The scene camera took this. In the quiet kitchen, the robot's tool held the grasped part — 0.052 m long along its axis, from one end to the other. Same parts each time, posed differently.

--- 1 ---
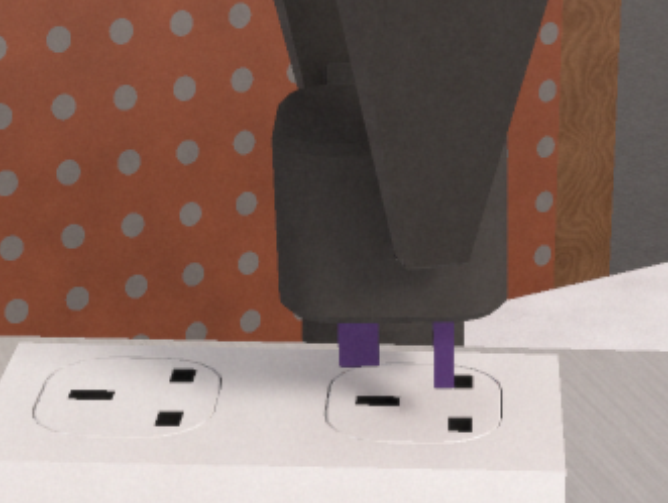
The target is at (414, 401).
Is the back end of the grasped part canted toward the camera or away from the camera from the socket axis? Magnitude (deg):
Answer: Away, 0.7°
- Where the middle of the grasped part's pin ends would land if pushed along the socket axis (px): (396, 401)

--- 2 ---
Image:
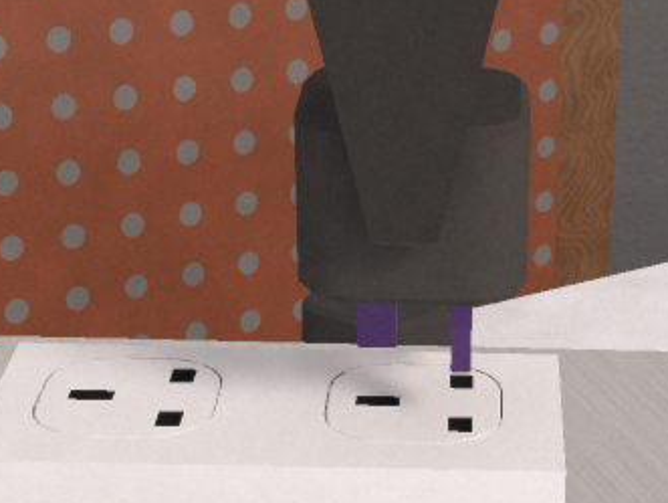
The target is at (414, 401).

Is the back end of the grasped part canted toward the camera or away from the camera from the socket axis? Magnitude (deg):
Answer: 0.0°
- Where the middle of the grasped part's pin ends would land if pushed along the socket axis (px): (414, 401)

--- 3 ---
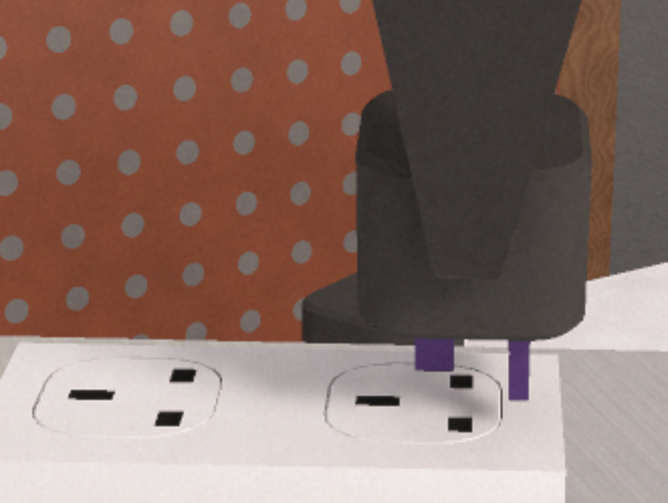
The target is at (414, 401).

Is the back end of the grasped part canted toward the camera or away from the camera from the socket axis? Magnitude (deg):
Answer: Toward, 4.3°
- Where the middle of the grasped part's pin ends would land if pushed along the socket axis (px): (470, 402)

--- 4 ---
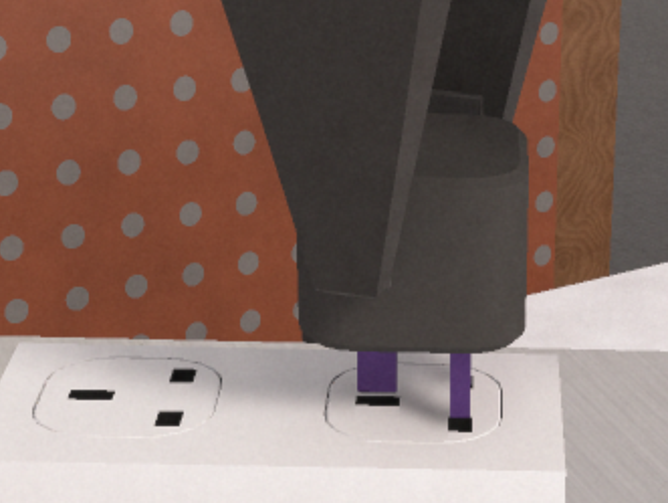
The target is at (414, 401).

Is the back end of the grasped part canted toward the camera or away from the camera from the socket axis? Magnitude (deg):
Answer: Away, 0.1°
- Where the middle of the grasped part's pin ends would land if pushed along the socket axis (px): (414, 401)

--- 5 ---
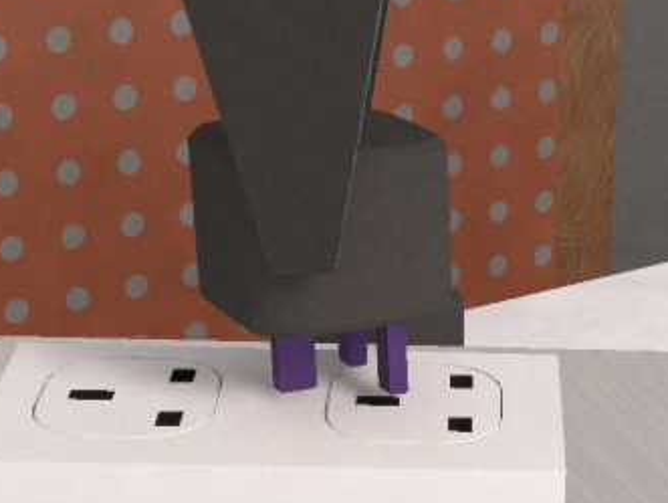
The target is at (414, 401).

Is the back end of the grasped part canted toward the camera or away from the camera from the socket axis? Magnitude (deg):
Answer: Away, 5.6°
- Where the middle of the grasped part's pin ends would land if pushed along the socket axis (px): (330, 390)

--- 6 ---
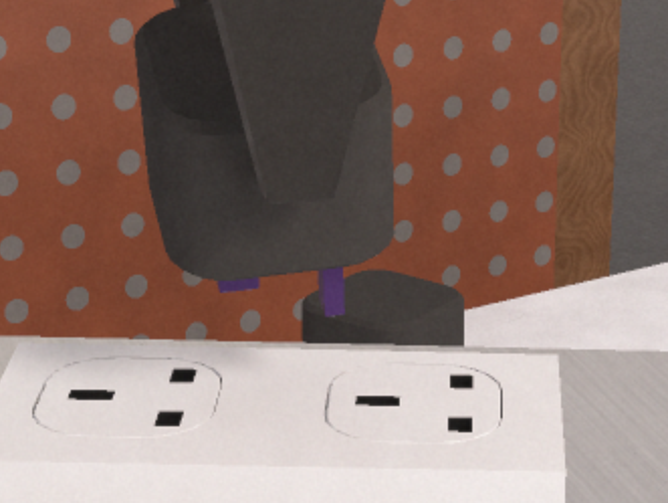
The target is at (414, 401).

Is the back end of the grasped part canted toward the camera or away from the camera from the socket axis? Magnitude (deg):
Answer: Toward, 15.6°
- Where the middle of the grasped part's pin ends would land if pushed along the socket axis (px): (277, 381)
